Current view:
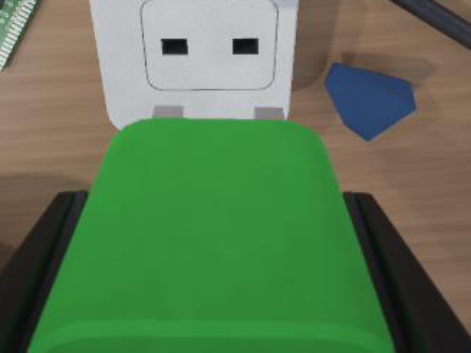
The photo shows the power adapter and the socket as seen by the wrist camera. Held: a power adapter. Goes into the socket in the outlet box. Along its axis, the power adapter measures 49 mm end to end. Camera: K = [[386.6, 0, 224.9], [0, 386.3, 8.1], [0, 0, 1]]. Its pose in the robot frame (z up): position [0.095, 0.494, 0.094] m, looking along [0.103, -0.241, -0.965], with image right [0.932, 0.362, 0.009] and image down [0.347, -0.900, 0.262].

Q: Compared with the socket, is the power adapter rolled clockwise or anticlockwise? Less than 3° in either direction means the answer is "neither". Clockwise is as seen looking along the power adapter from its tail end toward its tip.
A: neither
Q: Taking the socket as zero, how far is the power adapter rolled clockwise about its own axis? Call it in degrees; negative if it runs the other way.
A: 1
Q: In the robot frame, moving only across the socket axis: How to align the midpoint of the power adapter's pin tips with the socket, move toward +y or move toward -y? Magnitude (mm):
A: 4.1 mm -y
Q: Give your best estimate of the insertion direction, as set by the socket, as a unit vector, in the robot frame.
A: [-0.06, 0.15, -0.99]
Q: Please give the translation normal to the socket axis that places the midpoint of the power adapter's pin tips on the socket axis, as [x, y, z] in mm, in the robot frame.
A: [-1.6, -4.1, -0.5]
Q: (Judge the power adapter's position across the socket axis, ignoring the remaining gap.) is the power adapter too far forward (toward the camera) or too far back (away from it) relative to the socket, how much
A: too far forward, 3.4 mm
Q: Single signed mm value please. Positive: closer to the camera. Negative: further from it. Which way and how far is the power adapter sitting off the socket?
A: 3.4
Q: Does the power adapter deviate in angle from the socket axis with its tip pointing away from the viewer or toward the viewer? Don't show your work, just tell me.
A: away
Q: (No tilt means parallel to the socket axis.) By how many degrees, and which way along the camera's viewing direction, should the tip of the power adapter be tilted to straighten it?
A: 2° toward the camera
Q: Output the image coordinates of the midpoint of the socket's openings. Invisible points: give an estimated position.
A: (210, 46)
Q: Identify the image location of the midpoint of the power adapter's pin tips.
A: (218, 112)
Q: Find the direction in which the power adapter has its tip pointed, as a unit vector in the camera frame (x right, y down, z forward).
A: [0.00, -0.38, 0.93]
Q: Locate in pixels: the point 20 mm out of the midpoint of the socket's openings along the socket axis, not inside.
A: (208, 84)
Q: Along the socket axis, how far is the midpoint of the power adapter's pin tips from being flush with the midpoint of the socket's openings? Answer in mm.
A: 35.1 mm
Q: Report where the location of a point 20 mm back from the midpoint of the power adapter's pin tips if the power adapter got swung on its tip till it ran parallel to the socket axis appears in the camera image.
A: (218, 186)
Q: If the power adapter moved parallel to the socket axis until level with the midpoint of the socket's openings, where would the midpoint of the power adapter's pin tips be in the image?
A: (219, 37)
